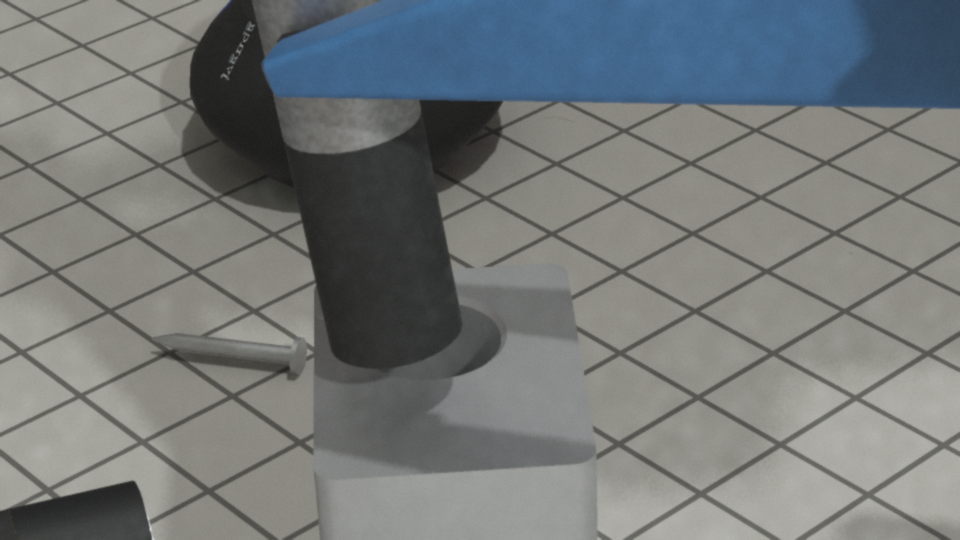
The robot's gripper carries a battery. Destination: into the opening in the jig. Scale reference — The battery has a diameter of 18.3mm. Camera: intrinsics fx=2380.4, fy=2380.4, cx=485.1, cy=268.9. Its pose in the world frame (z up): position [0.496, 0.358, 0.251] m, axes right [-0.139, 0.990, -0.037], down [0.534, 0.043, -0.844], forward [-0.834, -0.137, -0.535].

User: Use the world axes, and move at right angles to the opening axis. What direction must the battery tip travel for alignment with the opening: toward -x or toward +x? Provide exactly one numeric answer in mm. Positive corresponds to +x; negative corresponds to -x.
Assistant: -13
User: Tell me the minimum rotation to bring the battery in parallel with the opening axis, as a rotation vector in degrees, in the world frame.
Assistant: [-8, 4, 0]
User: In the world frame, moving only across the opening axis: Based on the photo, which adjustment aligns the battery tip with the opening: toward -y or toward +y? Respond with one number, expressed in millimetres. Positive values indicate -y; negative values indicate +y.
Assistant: -2
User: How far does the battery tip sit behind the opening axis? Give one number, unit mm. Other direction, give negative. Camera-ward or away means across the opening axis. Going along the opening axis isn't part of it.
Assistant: -12
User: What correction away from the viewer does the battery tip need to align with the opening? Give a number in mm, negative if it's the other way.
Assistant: 12
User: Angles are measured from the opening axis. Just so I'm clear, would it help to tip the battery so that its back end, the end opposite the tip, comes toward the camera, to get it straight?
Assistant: Yes
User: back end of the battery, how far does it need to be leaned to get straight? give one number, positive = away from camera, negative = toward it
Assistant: -6°
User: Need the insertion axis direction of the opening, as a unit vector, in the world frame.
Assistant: [0.00, 0.00, -1.00]
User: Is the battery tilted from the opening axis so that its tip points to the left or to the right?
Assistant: right
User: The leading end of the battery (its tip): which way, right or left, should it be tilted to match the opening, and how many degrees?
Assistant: Left, 7°
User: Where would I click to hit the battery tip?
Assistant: (396, 336)
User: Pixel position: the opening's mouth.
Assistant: (430, 335)
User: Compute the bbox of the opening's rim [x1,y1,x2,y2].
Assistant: [359, 297, 500, 376]
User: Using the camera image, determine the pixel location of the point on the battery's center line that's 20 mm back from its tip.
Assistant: (369, 205)
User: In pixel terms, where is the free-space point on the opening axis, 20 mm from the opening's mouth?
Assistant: (422, 215)
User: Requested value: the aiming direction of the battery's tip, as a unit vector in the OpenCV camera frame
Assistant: [0.17, 0.88, 0.45]
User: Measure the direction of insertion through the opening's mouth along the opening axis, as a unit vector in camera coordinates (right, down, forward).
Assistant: [0.04, 0.84, 0.53]
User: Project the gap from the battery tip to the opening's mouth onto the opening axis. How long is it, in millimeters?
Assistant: 8 mm
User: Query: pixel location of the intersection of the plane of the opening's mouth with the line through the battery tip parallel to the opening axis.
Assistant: (400, 386)
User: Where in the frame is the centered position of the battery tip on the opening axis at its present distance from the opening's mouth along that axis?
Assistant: (427, 286)
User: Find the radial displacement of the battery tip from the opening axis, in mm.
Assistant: 13
